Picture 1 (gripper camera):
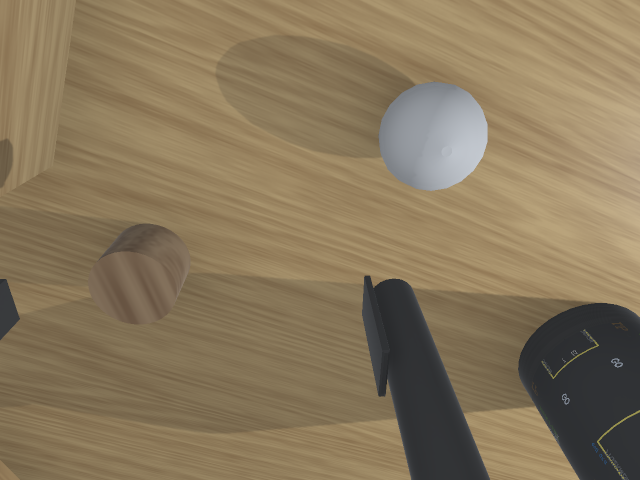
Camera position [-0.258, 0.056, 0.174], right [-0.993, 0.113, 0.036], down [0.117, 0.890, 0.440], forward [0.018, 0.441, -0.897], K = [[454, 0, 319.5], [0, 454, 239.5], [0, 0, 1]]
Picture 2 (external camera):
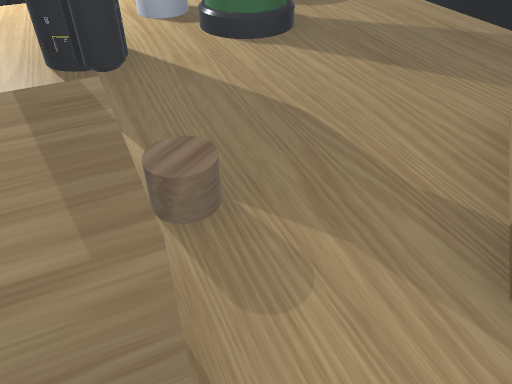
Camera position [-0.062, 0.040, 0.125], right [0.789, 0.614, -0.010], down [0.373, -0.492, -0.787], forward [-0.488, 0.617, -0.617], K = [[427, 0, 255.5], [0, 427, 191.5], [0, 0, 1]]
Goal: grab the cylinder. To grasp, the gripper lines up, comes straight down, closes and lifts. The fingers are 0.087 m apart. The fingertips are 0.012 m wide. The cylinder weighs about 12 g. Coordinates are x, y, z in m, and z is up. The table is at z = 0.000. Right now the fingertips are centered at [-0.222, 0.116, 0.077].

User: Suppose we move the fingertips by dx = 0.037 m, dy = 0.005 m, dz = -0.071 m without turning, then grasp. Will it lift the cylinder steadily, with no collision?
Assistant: No.
